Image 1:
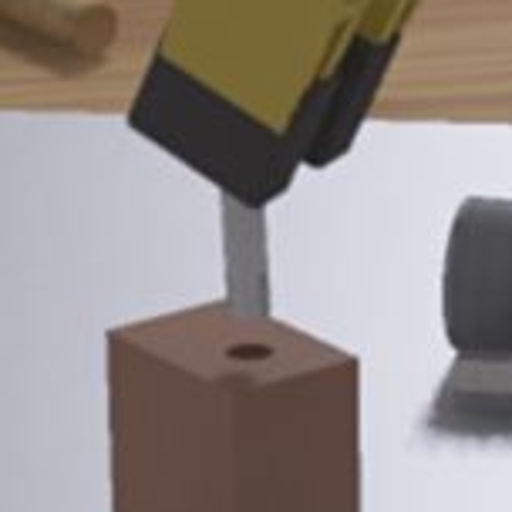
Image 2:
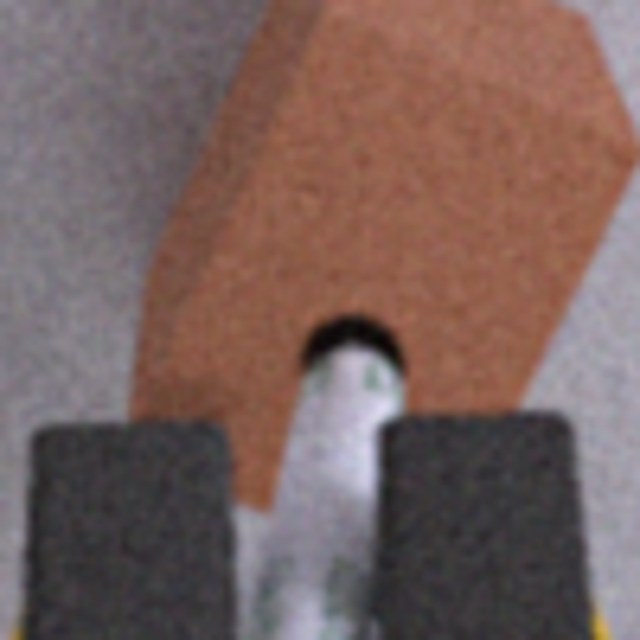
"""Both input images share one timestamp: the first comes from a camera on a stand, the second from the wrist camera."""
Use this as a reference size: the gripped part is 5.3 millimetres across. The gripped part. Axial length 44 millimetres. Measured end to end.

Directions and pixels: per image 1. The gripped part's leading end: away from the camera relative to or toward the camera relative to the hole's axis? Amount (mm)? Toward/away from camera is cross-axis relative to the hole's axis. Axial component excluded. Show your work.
Image 1: tip at [249, 314], hole at [249, 352]
Image 2: tip at [352, 396], hole at [351, 365]
Let g be the gap along the axis, d the offset away from image 1's camera, and s the offset to the right in image 1
s ≈ 0.1 mm
In image 1 it looks 4.4 mm out along the axis: 0.93 g + 0.36 d = 4.4
In image 2 it looks -0.1 mm across the axis (right is positive): 0.9 d + 0.45 s = -0.1
Solving: g = 4.8 mm, d = -0.2 mm
Answer: toward, 0.2 mm
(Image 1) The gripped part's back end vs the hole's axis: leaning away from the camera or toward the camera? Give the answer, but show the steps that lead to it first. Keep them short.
If it were straight, the gripped part would be seen about 70° from end-on
It's seen about 65° from end-on
Its back end leans 70 - 65 = 5° toward the camera, so its tip points away from the camera
Answer: toward
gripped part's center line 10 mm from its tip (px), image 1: [244, 236]
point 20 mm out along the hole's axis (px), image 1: [246, 191]
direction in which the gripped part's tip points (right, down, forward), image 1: [0.06, 0.86, 0.50]
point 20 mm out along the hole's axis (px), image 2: [361, 494]
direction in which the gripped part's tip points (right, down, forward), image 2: [0.07, -0.37, 0.93]
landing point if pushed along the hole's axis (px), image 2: [350, 368]
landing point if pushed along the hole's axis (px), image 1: [250, 352]
